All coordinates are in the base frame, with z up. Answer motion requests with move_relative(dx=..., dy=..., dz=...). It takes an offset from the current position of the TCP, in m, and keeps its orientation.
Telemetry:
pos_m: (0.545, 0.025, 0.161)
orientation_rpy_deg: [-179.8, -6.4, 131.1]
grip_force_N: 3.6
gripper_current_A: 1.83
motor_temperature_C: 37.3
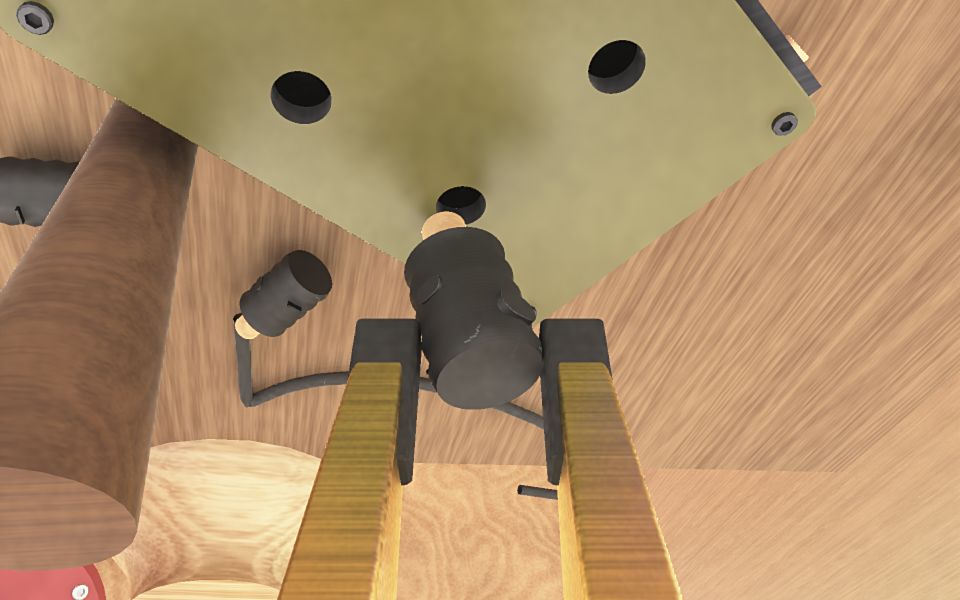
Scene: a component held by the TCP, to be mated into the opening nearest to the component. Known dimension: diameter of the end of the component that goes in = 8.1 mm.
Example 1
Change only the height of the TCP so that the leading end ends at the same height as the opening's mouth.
move_relative(dx=0.000, dy=0.000, dz=-0.003)
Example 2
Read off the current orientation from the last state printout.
[-179.8, -6.4, 131.1]
